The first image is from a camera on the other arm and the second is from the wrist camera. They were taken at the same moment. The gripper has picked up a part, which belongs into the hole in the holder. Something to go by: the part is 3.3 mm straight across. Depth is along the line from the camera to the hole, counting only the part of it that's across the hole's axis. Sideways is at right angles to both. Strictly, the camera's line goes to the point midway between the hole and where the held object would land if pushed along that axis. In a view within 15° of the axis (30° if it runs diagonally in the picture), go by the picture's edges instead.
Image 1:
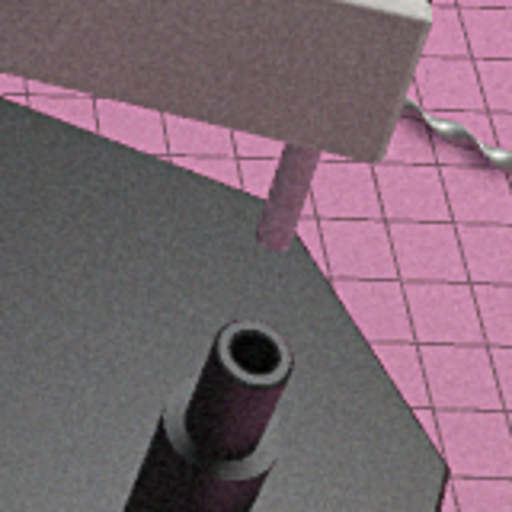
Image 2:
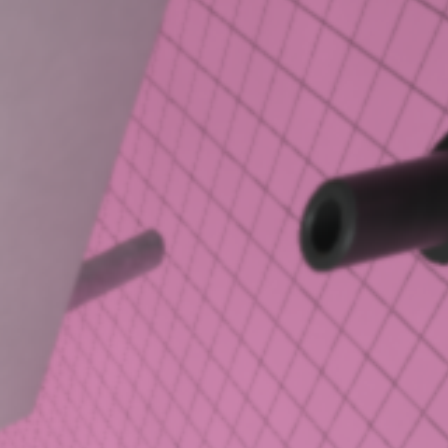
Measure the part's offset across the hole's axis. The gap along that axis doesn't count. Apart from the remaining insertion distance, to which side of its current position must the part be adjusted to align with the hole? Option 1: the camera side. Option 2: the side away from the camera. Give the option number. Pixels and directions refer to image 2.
2
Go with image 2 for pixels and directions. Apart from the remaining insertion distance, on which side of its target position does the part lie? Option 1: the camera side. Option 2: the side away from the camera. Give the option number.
1
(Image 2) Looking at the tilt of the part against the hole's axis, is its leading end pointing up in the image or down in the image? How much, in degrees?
10° up
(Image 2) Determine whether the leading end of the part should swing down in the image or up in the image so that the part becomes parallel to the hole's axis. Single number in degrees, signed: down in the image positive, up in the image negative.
10
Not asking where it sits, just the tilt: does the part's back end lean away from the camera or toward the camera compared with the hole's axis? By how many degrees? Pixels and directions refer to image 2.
10° toward
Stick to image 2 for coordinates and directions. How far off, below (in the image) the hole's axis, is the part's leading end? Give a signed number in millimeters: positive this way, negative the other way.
-2
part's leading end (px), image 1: (272,240)
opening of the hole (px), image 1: (254,352)
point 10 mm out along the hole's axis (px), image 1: (278,296)
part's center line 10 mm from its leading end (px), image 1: (299,158)
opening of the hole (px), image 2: (322,227)
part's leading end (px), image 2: (155,247)
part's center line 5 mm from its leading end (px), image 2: (110,269)
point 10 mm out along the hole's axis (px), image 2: (225,251)
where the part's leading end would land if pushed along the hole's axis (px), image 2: (338,203)
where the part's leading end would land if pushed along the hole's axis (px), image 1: (228,345)
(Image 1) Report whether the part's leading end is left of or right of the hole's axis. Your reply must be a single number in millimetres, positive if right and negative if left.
-2
